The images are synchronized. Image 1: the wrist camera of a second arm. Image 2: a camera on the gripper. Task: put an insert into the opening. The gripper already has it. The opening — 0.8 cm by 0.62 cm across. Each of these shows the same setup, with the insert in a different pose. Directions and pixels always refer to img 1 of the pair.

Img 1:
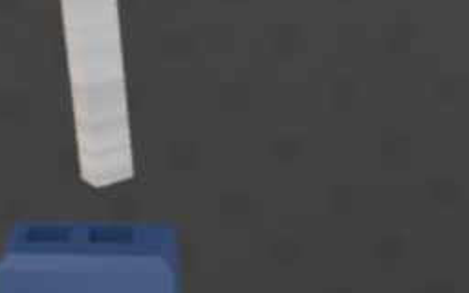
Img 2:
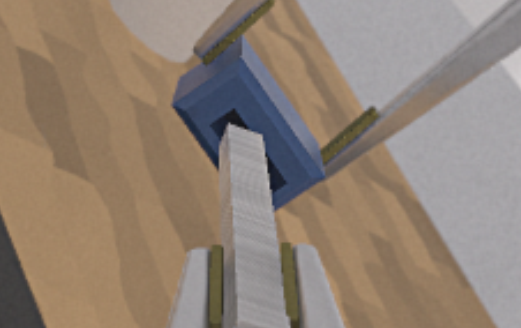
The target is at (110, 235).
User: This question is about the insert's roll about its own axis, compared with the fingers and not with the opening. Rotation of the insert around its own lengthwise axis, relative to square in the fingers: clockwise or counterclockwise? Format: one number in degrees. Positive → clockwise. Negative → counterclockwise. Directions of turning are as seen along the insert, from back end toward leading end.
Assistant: 22
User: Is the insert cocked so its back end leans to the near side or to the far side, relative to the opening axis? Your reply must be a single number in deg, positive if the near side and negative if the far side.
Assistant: 0

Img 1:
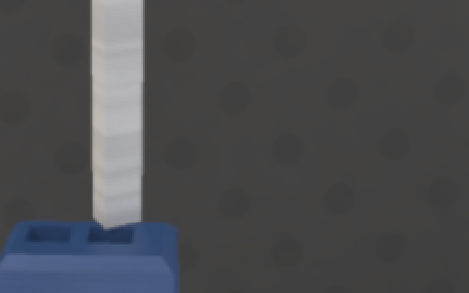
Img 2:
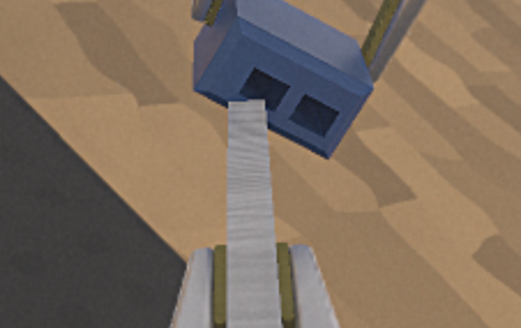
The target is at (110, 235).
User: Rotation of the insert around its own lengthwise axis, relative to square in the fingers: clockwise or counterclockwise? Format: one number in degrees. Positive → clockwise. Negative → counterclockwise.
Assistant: 0
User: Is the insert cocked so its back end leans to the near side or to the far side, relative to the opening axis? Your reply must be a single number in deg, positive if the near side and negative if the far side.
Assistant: 1

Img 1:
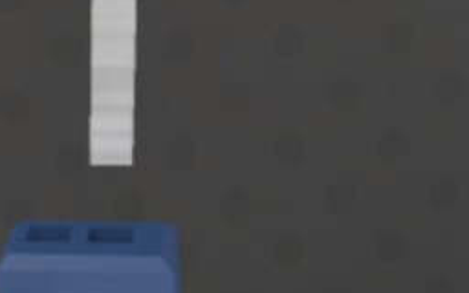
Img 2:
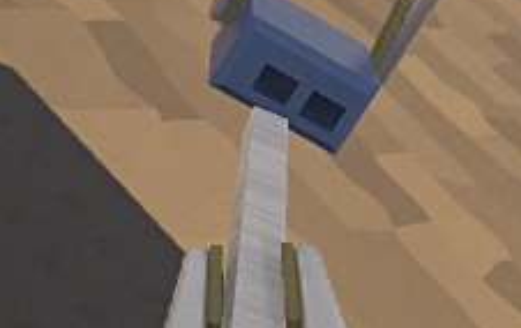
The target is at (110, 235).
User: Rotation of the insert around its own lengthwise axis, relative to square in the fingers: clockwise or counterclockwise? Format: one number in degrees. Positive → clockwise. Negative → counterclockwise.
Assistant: 26
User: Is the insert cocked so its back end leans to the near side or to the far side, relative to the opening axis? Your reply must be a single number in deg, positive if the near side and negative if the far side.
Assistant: 1

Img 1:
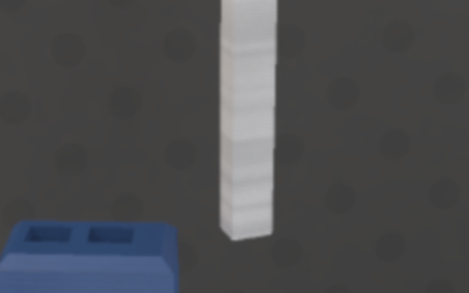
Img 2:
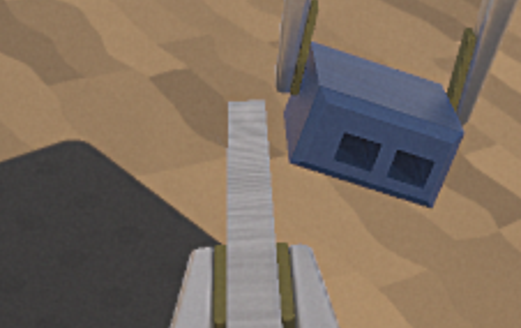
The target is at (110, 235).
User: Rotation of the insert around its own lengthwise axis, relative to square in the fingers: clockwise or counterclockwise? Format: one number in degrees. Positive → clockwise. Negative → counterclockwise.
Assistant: 0
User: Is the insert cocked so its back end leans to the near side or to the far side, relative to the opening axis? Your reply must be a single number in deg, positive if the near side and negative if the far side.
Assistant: 0
